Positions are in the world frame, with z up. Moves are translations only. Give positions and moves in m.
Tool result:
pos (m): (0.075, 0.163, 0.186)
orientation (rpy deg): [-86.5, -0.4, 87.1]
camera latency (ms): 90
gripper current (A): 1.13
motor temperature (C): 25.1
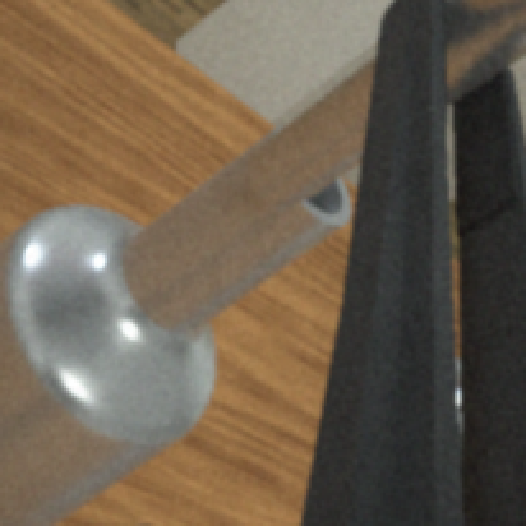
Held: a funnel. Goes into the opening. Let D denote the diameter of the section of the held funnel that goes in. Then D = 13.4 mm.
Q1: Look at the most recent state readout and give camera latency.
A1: 90 ms
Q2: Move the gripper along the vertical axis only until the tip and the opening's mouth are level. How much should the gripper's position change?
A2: (0.000, 0.000, 0.000)
